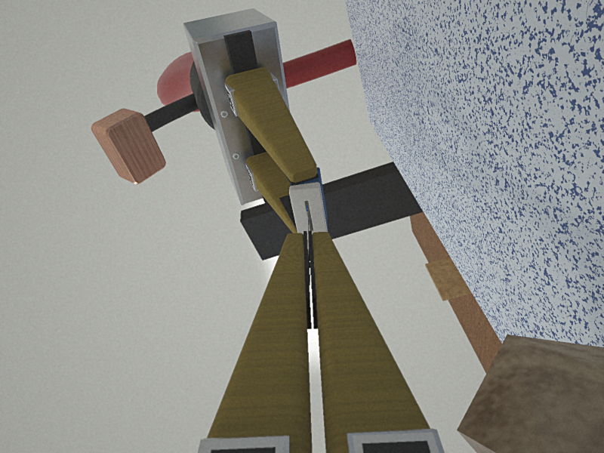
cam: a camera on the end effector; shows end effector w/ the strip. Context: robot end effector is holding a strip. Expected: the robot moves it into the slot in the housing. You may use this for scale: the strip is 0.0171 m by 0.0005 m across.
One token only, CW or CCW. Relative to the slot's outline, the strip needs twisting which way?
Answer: CCW
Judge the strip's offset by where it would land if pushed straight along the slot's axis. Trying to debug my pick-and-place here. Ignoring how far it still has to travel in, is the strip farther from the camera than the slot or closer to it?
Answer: Closer
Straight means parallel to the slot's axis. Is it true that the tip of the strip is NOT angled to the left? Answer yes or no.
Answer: no
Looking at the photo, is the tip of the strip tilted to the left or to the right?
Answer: To the left.
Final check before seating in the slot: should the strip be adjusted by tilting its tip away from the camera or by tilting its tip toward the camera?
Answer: It should be adjusted by tilting its tip 4° toward the camera.
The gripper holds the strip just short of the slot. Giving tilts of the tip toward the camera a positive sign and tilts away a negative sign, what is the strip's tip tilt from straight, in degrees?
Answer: -4°
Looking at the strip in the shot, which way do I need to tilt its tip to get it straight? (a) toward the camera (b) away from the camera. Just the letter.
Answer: a
